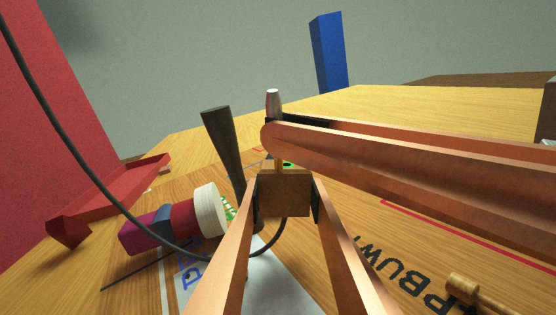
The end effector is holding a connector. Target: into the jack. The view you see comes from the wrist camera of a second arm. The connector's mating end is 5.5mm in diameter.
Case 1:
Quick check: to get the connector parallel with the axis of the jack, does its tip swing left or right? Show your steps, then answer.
Tip at (279, 169)
30 mm back along its center line: (275, 124)
If it were straight, that would be at (279, 120)
The difference has a component of 3.7 px left
At about 1.82 px/mm, that's 3.7 / 1.82 = 2.0 mm
Its rear end leans asin(2.0 / 30) = 4° that way, so its tip points right
Answer: left
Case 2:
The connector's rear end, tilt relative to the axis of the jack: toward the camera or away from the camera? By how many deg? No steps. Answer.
toward, 11°
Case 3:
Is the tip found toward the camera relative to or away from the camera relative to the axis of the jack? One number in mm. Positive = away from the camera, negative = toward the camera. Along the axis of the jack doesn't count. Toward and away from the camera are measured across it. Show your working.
Tip at (279, 169), jack at (286, 164)
Gap along the axis ≈ 0.5 mm
Pushed straight in, it lands at (279, 169)
Its miss has a component of 5.4 px toward the camera
Scale that way ≈ 0.66 px/mm
Offset = 5.4 / 0.66 = 8.2 mm
Answer: -8.2
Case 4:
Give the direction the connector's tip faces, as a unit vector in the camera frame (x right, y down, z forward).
[0.07, 0.83, 0.55]
